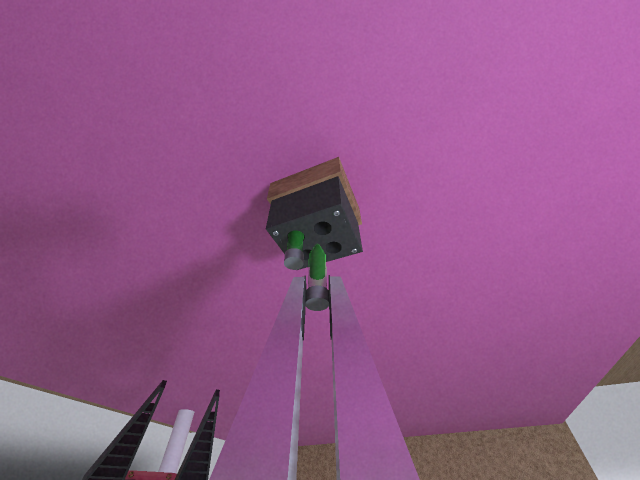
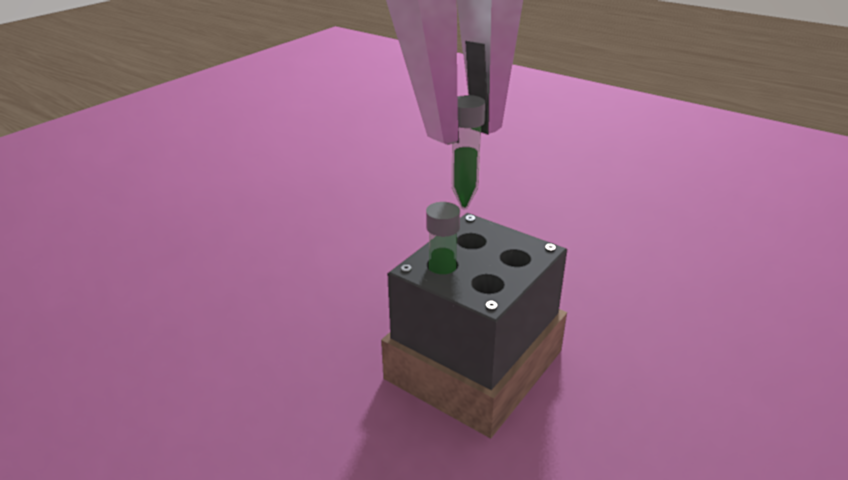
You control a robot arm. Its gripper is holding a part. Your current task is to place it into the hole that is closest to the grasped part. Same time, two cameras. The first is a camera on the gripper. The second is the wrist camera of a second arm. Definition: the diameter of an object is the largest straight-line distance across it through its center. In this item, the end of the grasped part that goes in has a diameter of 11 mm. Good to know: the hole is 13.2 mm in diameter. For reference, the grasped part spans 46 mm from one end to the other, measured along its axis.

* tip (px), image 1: [317, 245]
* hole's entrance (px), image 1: [322, 228]
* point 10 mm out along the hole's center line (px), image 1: [322, 238]
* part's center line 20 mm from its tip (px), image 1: [317, 267]
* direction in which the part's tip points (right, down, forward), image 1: [-0.01, -0.69, 0.72]
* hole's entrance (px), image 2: [471, 241]
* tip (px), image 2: [464, 208]
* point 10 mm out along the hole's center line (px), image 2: [472, 221]
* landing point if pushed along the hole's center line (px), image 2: [463, 243]
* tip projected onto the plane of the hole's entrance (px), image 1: [317, 227]
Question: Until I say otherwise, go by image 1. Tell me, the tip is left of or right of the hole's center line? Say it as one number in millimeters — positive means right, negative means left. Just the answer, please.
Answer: -3.9
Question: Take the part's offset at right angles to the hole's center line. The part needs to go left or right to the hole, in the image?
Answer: Right
